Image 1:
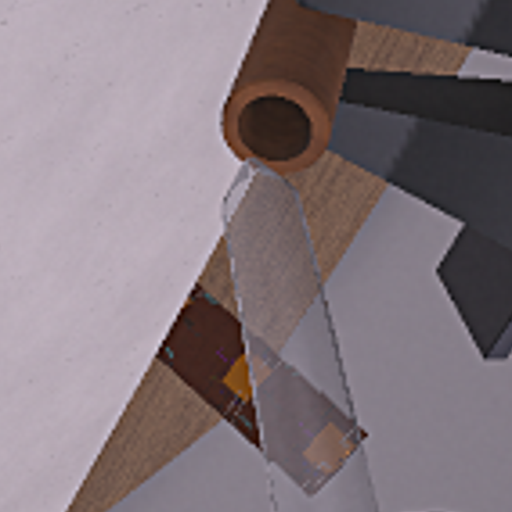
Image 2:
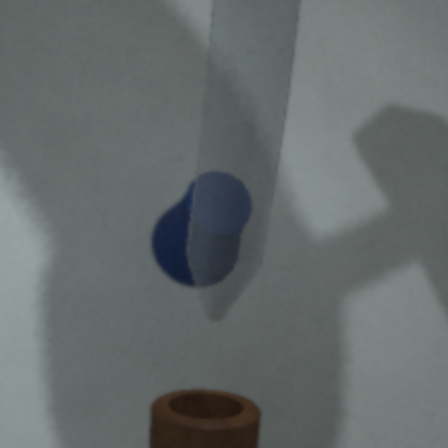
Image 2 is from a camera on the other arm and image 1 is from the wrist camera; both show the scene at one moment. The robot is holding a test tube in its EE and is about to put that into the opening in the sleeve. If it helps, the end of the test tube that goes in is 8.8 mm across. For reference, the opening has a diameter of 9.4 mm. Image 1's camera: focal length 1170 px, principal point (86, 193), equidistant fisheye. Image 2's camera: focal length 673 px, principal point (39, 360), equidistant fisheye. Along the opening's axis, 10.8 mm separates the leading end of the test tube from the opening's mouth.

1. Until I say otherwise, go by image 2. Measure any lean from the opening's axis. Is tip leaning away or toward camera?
away

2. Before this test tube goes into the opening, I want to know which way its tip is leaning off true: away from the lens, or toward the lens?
Away from the lens

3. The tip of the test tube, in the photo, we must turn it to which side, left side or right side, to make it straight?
right

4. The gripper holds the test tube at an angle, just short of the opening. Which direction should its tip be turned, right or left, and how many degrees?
Right, 6.5 degrees

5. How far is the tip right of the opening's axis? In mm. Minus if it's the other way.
0

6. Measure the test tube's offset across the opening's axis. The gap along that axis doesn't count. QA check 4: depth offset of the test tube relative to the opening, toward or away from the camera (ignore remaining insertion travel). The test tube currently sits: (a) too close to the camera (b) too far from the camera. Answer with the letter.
b

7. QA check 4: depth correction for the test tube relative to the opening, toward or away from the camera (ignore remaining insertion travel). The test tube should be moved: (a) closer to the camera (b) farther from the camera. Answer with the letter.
a
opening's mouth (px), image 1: (274, 128)
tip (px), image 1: (251, 165)
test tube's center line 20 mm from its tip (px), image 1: (277, 281)
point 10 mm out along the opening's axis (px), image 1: (260, 170)
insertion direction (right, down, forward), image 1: [0.30, -0.53, 0.79]
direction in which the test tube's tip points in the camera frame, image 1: [-0.02, -0.61, 0.79]
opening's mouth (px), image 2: (206, 405)
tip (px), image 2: (214, 316)
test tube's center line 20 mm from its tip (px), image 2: (238, 156)
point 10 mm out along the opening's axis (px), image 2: (210, 325)
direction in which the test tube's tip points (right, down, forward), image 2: [-0.02, 0.82, 0.57]
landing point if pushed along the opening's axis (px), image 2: (209, 402)
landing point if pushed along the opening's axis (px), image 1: (267, 120)

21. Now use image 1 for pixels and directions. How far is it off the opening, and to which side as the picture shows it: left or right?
1 mm to the left
